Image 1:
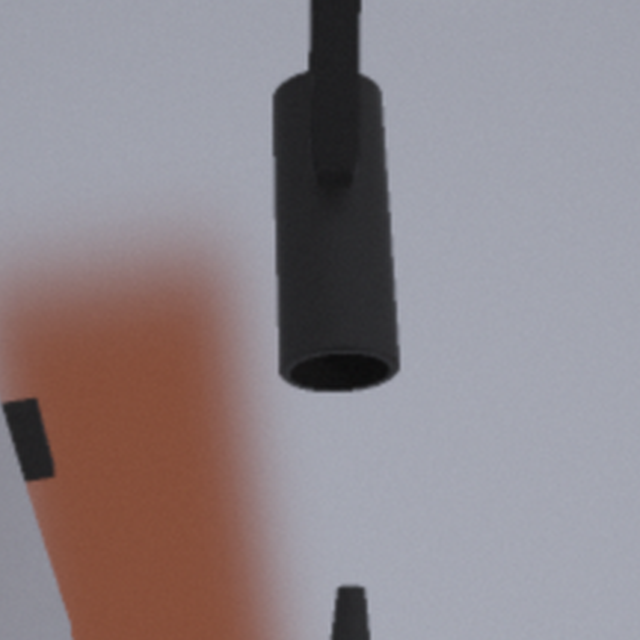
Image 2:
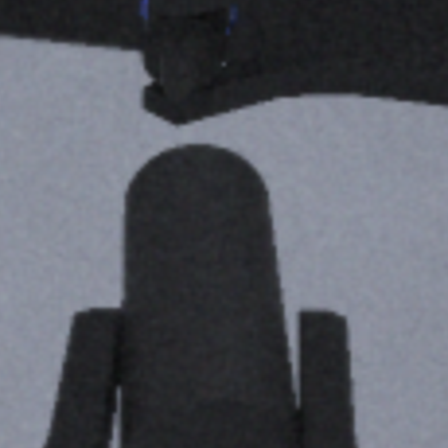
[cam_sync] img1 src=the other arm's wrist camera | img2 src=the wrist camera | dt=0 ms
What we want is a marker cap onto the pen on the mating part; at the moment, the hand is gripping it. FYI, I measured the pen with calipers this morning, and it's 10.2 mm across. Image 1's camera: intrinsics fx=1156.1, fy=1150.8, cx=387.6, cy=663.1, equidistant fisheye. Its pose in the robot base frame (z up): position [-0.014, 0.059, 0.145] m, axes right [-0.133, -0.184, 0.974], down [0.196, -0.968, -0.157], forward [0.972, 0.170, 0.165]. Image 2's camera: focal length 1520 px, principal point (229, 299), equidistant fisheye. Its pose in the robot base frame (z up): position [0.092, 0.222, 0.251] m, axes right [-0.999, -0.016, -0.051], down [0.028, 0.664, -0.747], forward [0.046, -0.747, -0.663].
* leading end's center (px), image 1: (340, 372)
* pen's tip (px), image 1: (351, 589)
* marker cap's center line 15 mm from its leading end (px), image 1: (334, 253)
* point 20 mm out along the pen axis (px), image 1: (354, 417)
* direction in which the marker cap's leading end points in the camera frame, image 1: [0.06, 0.99, -0.12]
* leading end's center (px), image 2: (196, 206)
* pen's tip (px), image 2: (177, 87)
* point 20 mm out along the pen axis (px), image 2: (165, 169)
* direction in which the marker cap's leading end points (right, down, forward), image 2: [-0.05, -0.57, 0.82]
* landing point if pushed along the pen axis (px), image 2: (207, 103)
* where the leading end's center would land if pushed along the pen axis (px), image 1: (335, 580)
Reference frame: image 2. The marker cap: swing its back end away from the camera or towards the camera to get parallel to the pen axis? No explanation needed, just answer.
towards
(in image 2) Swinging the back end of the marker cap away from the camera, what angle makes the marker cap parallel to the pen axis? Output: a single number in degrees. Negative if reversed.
-4
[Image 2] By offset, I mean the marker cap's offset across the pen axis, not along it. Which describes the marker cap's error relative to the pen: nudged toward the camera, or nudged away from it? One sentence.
It's nudged away from the camera.
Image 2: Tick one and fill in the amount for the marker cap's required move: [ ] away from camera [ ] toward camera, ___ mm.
Toward camera, 1.4 mm
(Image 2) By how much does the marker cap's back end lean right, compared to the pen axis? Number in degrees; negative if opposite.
5
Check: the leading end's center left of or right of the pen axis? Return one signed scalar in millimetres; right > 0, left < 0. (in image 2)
3.3
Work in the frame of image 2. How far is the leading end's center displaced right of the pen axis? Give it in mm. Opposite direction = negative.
3.3
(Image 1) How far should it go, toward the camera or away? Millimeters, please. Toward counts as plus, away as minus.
-3.2 mm
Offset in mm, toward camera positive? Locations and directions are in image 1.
3.2 mm
